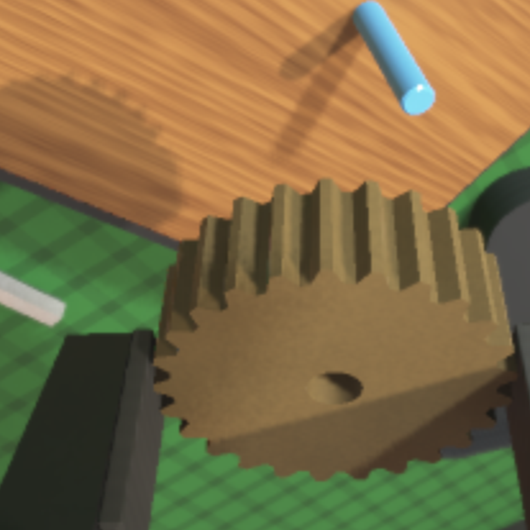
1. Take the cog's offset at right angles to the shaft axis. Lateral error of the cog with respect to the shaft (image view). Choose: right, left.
Left

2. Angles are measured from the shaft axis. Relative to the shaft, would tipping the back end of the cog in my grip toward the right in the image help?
Yes

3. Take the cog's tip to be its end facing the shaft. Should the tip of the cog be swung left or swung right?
It should be swung left.

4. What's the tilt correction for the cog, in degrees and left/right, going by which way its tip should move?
15° left
